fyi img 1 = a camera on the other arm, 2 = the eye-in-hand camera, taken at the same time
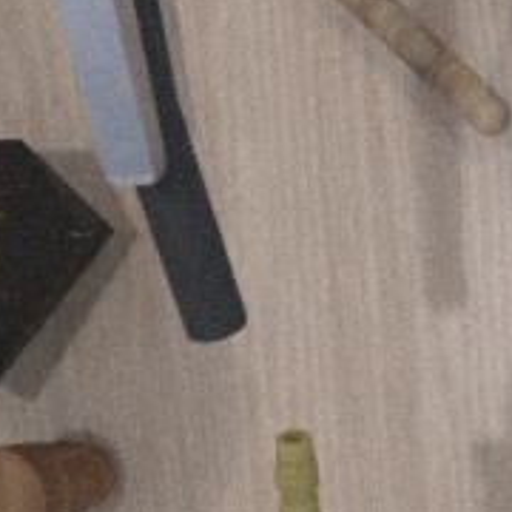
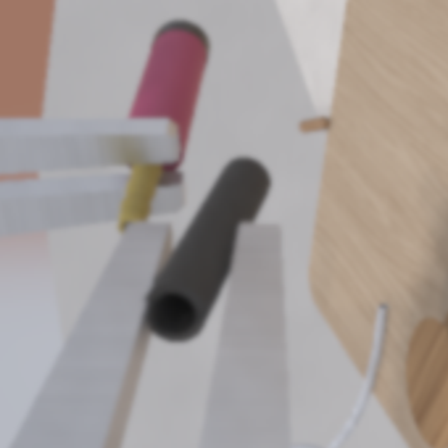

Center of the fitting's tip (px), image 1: (293, 437)
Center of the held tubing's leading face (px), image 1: (218, 327)
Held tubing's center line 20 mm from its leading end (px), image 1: (175, 201)
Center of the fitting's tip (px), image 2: (130, 227)
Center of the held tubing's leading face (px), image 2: (246, 180)
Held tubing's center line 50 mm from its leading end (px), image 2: (177, 307)
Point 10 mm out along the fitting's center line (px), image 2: (121, 258)
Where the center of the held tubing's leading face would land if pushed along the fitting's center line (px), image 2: (248, 162)
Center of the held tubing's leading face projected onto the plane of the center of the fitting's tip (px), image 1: (222, 366)
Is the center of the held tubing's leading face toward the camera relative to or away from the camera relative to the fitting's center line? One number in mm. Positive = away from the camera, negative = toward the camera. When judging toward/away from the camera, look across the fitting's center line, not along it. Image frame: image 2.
-20
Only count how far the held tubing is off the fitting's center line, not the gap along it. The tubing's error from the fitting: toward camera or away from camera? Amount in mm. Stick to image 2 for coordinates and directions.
Toward camera, 20 mm.
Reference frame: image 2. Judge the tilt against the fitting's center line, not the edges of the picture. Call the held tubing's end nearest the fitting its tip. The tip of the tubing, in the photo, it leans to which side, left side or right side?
right
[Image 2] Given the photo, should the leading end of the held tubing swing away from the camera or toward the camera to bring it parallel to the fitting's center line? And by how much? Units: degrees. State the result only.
Toward, 8°
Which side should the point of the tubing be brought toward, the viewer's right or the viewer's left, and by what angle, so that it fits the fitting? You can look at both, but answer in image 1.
The viewer's left, 11°
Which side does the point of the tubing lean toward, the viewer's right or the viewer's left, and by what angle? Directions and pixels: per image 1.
The viewer's right, 11°
